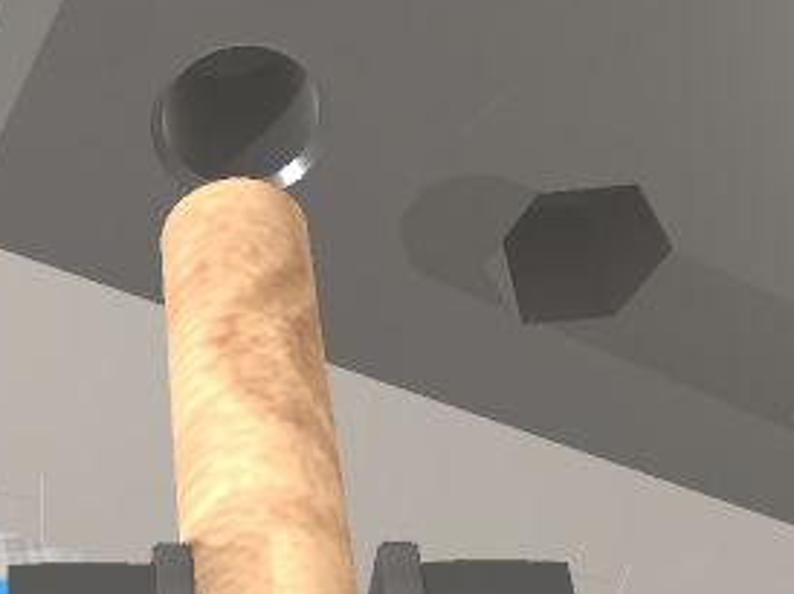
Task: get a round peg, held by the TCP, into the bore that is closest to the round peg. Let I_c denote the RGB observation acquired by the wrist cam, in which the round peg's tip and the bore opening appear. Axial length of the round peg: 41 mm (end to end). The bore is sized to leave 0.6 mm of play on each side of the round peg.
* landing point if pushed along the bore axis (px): (222, 124)
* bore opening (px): (241, 124)
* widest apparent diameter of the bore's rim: 158 px
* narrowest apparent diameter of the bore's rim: 135 px
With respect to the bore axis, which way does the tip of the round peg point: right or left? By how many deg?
0°
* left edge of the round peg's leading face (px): (172, 241)
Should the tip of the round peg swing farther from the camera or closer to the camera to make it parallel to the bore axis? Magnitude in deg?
0°
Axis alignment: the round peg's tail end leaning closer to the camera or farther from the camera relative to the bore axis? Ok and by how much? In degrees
0°
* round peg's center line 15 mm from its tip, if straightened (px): (251, 409)
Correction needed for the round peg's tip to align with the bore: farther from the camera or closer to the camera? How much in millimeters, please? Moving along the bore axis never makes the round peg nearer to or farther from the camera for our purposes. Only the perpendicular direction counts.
0 mm
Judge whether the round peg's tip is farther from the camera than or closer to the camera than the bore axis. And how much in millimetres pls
0 mm
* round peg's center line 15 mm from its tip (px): (251, 409)
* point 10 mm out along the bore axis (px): (252, 225)
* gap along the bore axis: 11 mm
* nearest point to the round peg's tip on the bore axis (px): (253, 233)
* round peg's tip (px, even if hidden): (233, 233)
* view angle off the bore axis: 35°
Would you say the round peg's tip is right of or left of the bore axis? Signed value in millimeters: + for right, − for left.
-1
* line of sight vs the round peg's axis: 38°
